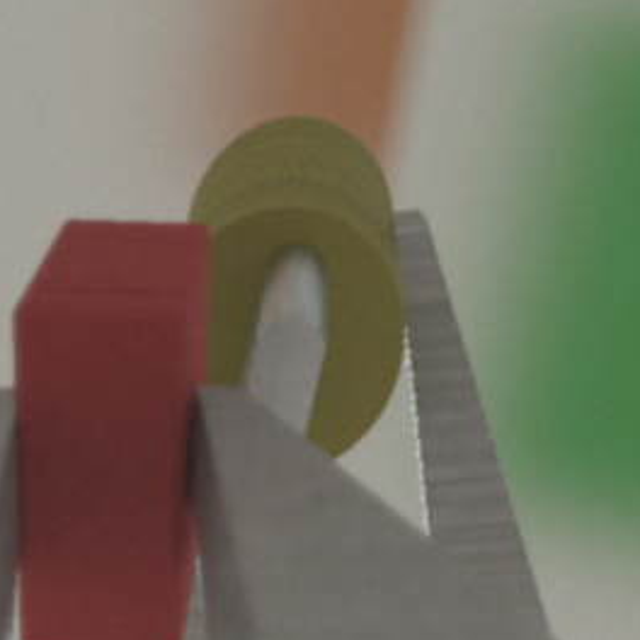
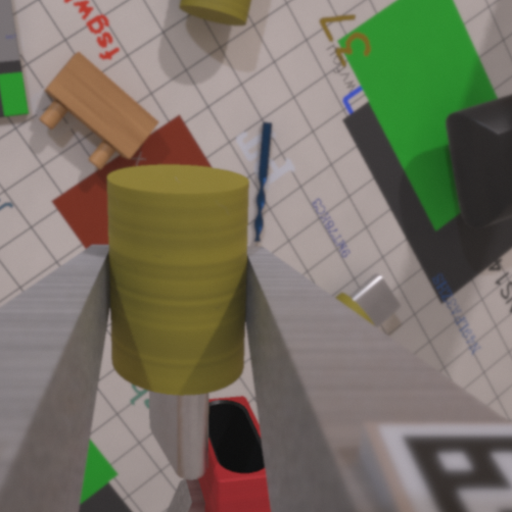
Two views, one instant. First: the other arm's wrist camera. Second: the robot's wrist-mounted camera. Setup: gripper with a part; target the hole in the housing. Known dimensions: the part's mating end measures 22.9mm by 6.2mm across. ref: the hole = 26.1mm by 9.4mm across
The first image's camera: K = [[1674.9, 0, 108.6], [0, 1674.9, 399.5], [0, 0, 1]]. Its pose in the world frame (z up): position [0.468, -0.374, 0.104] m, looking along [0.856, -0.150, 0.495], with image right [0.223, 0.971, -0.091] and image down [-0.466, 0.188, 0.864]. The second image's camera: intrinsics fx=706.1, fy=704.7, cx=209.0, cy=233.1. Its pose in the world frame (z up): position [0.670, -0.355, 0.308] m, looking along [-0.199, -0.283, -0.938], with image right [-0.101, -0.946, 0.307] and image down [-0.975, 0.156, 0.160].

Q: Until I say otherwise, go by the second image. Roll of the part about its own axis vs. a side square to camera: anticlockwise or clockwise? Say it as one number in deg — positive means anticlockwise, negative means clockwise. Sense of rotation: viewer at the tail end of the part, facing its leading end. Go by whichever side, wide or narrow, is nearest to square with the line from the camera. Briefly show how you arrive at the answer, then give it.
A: Across its leading end, its midline runs from (163, 451) to (191, 446)
Square to the camera, that would run from (162, 449) to (191, 448)
So it's rolled about 19° anticlockwise
=> +19
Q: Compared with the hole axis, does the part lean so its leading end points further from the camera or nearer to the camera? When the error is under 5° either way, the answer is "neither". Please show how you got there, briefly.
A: If it were straight, the part would be seen about 56° from end-on
It's seen about 58° from end-on
Its tail end leans 58 - 56 = 2° further from the camera, so its leading end points nearer to the camera
=> neither
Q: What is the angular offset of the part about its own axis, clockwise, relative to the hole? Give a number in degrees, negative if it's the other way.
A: -10
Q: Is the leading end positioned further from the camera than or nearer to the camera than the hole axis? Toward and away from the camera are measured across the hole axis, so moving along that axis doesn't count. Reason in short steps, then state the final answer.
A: The second image: leading end at (177, 449), hole at (233, 433)
The first image: leading end at (272, 428), hole at (135, 378)
Let g be the gap along the axis, d the offset away from the second image's camera, and s the offset to the right in the second image
s ≈ -11.3 mm
In the second image it looks -3.5 mm out along the axis: 0.84 g + 0.55 d + 0.02 s = -3.5
In the first image it looks -0.4 mm out along the axis: 0.37 g + 0.82 d - 0.44 s = -0.4
Solving: g = 0.6 mm, d = -6.8 mm
=> Nearer
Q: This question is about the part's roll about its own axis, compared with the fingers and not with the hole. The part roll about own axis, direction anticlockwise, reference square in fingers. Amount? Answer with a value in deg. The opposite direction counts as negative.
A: +19
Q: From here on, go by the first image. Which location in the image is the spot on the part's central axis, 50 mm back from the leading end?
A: (287, 249)
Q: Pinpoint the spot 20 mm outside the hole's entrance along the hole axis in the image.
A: (157, 310)
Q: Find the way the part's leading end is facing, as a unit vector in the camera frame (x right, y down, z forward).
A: [-0.12, 0.41, -0.91]
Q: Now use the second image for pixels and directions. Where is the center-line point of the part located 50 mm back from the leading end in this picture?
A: (177, 204)
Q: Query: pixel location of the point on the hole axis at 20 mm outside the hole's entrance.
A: (235, 347)
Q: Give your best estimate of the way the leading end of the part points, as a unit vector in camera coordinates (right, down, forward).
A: [-0.01, 0.97, 0.25]
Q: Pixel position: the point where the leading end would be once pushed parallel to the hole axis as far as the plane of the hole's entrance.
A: (177, 452)
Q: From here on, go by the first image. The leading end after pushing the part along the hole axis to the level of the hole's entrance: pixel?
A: (272, 430)
